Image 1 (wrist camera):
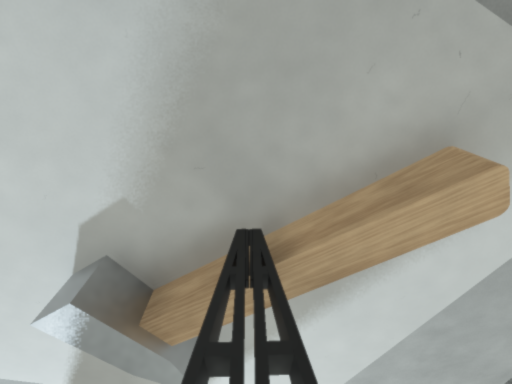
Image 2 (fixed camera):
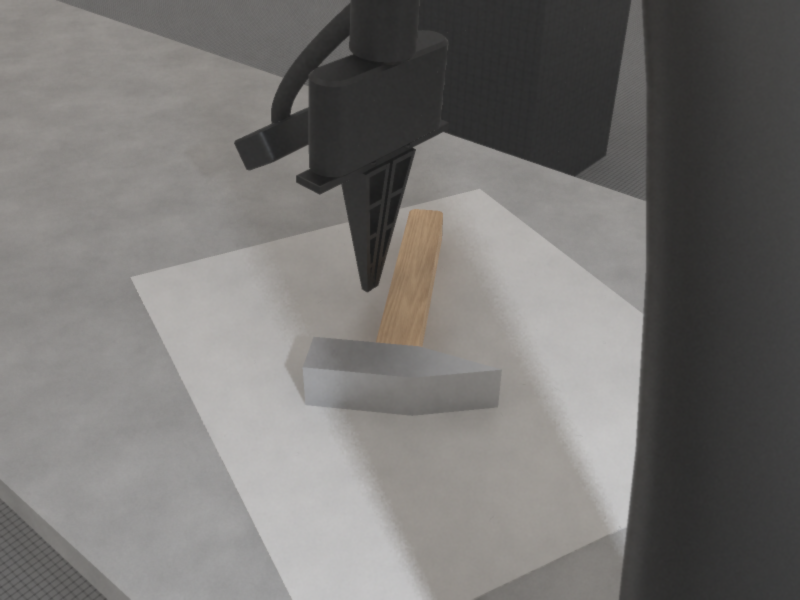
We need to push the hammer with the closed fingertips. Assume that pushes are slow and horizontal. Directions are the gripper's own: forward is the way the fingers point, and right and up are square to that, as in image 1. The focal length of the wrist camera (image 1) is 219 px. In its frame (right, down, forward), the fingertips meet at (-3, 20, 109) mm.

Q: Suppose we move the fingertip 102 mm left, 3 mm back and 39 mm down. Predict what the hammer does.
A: It slides, and turns counterclockwise by about 25° (seen from above).
